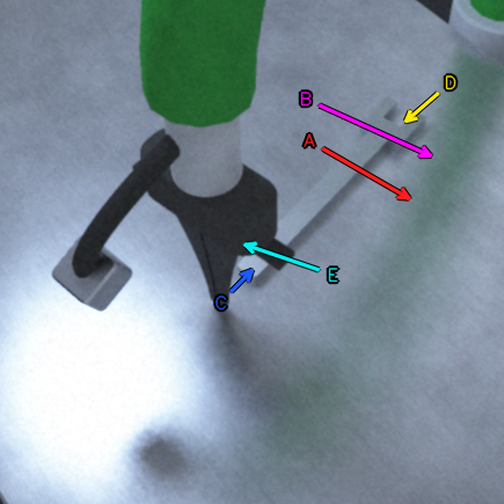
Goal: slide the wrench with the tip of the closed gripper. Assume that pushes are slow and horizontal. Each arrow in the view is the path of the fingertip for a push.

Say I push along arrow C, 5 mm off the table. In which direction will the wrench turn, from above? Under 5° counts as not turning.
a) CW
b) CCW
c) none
c
